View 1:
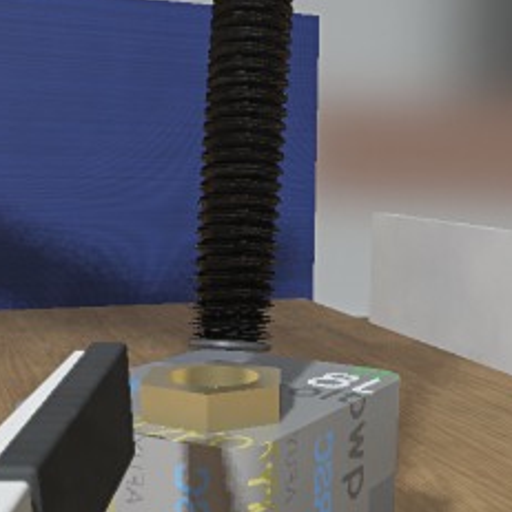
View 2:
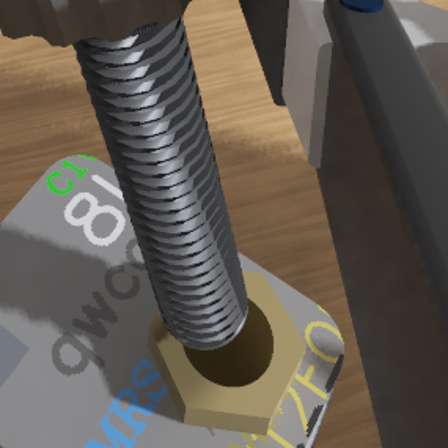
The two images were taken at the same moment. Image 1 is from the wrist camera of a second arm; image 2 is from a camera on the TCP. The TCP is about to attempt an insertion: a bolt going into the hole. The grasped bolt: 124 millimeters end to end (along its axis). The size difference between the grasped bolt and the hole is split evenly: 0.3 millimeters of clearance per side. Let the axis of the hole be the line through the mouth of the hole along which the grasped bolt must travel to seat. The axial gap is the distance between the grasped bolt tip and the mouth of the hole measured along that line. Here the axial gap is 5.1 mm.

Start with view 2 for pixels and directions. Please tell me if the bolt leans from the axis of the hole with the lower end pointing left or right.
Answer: Right

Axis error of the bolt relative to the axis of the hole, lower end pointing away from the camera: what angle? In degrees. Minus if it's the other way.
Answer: 0

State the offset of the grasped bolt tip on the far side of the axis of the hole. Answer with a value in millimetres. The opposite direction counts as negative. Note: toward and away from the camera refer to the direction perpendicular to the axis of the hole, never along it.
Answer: 2.3
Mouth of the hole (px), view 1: [213, 375]
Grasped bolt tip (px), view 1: [229, 349]
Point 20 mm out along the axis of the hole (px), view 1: [213, 288]
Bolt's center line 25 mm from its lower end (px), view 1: [237, 243]
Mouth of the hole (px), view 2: [227, 336]
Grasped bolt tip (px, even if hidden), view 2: [204, 306]
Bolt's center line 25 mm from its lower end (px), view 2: [186, 239]
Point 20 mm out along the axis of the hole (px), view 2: [236, 290]
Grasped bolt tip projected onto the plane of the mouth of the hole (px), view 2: [203, 317]
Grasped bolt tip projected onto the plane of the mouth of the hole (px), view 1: [229, 370]
